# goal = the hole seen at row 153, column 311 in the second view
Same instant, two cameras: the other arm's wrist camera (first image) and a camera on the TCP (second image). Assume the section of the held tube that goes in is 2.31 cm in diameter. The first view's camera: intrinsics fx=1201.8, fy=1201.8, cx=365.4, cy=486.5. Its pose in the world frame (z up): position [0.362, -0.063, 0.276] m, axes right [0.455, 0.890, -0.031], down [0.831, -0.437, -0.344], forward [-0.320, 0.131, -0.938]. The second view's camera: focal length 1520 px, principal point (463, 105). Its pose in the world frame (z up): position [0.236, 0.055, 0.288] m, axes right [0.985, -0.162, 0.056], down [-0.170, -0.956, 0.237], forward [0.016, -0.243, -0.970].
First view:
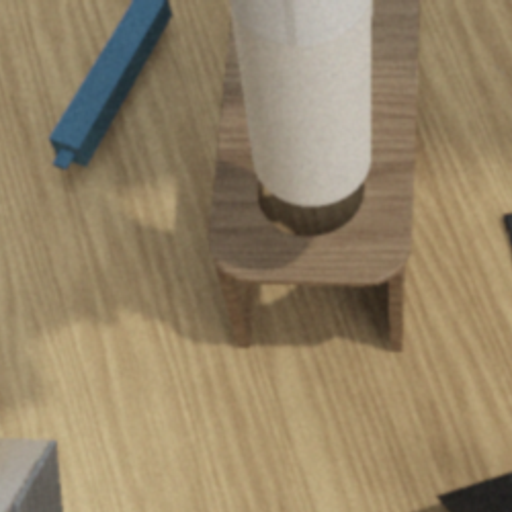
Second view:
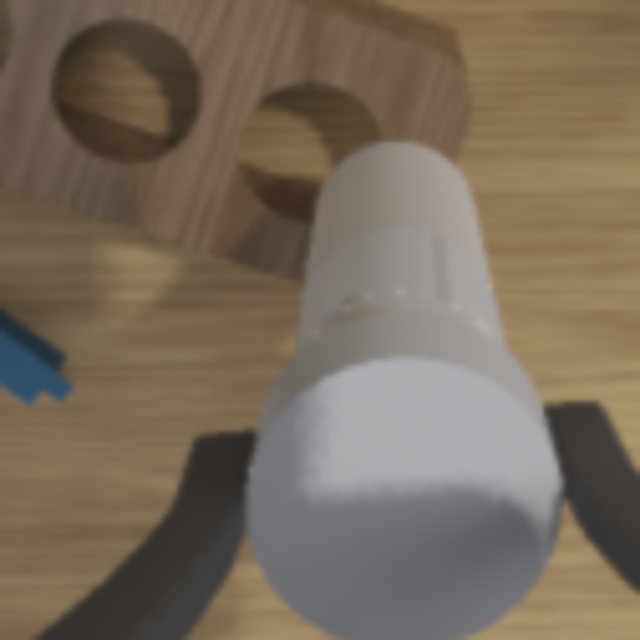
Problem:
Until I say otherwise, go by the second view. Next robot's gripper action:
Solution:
Shift the held tube 13.5 mm left. Then push it straight in.
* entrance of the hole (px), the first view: (310, 190)
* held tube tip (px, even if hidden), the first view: (312, 159)
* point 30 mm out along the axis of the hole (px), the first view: (299, 104)
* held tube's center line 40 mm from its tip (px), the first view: (301, 11)
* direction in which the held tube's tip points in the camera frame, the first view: [0.00, 0.36, 0.93]
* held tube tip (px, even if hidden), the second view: (395, 216)
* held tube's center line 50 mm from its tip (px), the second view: (399, 339)
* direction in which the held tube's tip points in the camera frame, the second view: [-0.05, -0.21, 0.98]
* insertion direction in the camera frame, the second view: [-0.06, -0.24, 0.97]
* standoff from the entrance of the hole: 30.1 mm
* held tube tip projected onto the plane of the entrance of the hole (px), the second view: (393, 160)
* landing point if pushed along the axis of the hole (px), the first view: (322, 241)
